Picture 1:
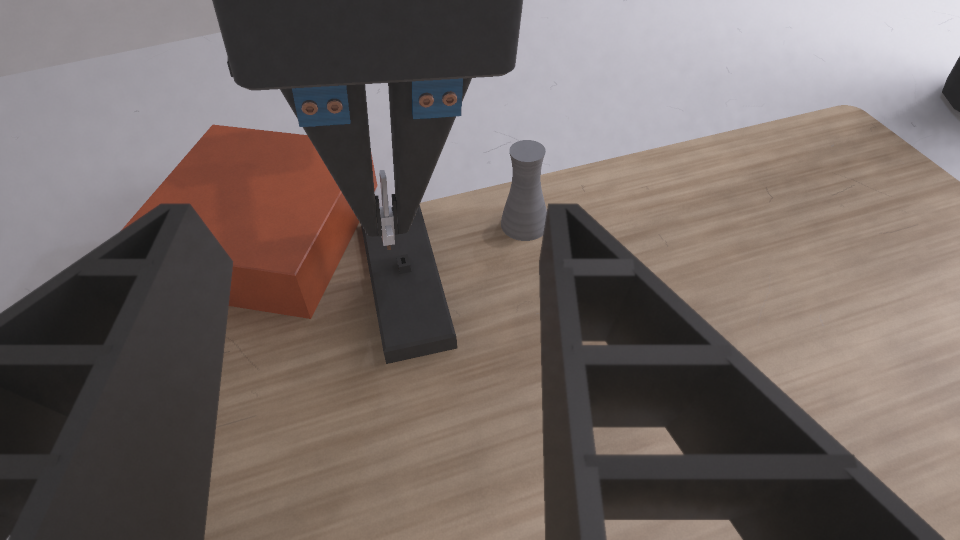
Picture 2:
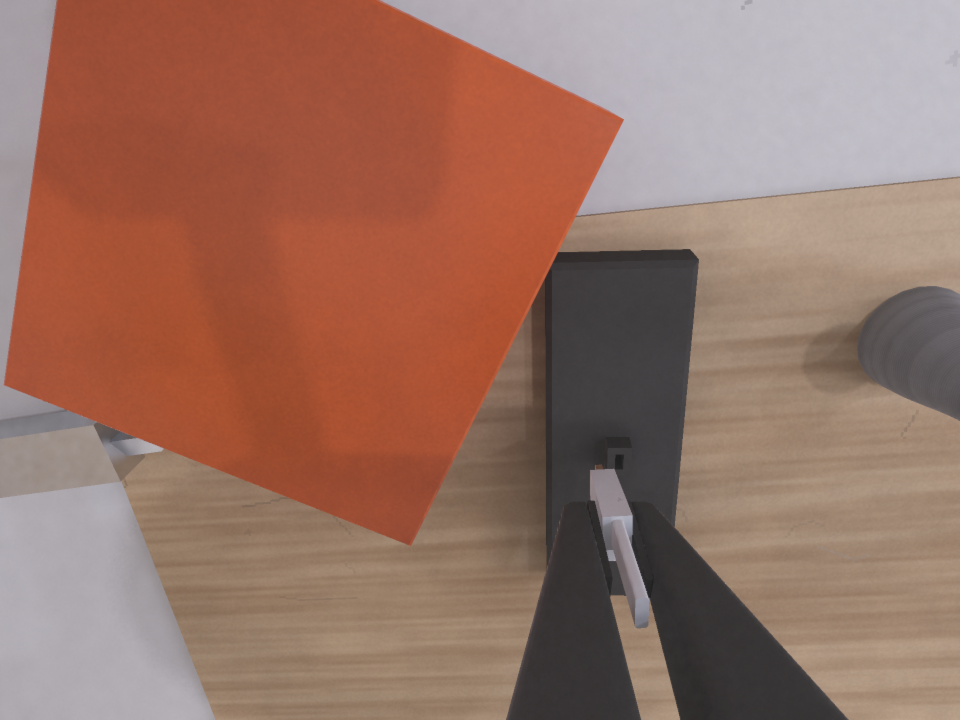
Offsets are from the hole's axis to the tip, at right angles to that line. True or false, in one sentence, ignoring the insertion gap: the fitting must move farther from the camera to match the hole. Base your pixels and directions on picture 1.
False, it must not move farther from the camera.
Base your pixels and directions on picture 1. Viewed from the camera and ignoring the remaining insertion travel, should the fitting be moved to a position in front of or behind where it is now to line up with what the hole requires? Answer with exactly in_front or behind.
in_front
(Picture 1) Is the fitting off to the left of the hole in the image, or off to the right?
It's off to the left.
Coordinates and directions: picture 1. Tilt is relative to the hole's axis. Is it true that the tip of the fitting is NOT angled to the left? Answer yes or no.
no
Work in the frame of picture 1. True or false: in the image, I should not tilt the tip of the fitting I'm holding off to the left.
True
